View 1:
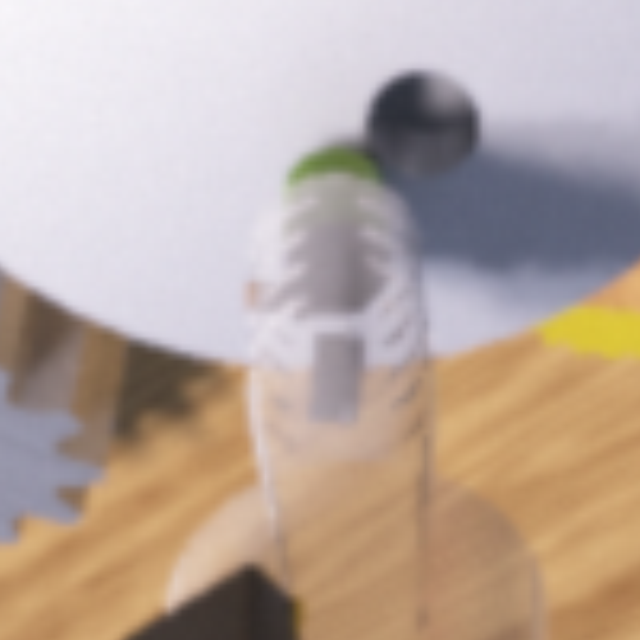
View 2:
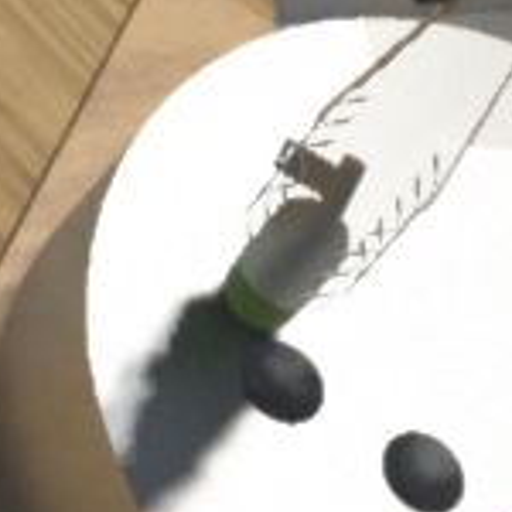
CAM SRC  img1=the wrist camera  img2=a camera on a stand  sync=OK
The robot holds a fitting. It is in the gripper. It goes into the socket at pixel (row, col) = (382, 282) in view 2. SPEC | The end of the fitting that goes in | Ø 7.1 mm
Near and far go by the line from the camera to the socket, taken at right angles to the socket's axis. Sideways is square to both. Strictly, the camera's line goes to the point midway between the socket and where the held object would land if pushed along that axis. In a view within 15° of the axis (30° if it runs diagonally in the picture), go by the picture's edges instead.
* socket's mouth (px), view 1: (423, 123)
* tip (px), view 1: (333, 190)
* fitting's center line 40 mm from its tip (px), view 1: (351, 519)
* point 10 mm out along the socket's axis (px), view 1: (416, 180)
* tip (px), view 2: (262, 291)
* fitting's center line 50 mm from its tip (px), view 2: (488, 26)
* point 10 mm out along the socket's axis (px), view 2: (335, 328)
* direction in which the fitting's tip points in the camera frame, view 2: [-0.33, 0.34, 0.88]
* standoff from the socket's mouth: 1 mm
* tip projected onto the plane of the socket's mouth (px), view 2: (254, 299)
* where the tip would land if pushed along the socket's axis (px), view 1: (334, 182)
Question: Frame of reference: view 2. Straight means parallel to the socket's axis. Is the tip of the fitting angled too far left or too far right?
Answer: Too far right
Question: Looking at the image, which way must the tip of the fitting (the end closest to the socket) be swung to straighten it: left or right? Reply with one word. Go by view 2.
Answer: left
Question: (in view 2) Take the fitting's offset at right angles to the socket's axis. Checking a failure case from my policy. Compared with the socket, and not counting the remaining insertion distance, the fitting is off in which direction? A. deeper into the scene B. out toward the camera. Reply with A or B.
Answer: A
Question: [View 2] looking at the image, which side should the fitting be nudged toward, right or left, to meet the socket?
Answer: right
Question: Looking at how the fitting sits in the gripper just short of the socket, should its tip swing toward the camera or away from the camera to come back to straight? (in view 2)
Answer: Its tip should swing 7° toward the camera.
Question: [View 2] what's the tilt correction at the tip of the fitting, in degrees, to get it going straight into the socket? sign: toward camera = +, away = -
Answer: +7°
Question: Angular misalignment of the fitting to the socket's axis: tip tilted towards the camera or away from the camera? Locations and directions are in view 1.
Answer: towards
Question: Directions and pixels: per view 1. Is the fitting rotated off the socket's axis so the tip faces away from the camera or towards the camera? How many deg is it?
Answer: towards, 3°
